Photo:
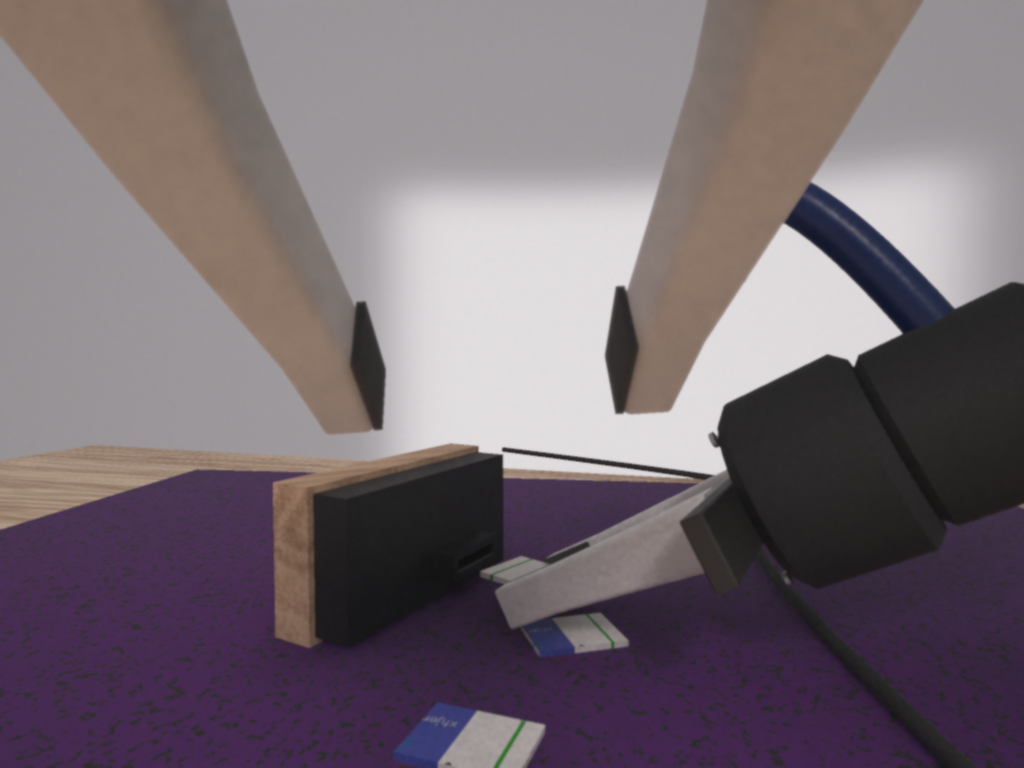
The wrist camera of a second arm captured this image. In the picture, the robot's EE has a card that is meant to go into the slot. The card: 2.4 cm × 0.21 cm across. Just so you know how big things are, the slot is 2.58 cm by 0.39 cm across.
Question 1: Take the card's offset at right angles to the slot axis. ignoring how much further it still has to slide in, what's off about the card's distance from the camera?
it's too close
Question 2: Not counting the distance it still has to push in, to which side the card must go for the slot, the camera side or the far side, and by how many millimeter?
To the far side, 3 mm.
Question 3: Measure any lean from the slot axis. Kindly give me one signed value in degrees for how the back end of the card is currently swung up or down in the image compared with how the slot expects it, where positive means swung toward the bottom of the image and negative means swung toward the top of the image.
+4.2°
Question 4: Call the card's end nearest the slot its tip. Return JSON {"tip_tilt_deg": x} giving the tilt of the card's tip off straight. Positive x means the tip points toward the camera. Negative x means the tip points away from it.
{"tip_tilt_deg": -10.9}
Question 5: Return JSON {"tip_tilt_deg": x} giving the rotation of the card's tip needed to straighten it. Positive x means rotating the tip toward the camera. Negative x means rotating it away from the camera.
{"tip_tilt_deg": 10.9}
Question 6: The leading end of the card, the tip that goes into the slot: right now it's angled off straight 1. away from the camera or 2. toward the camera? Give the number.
1
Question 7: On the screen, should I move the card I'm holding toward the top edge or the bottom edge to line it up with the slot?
top
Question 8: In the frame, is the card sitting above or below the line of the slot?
Below
